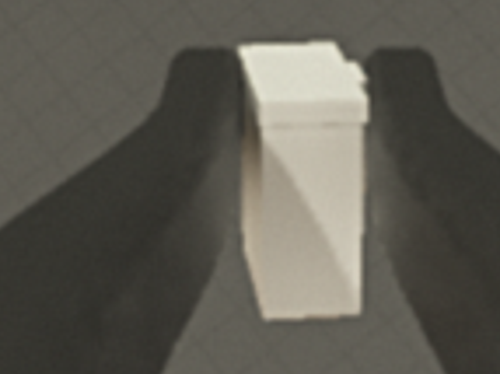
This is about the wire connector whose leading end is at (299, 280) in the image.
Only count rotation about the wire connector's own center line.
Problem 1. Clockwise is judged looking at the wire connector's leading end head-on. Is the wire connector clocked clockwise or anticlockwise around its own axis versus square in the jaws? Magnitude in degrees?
7 deg clockwise
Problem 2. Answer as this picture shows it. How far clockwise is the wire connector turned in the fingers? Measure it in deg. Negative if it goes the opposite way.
-7
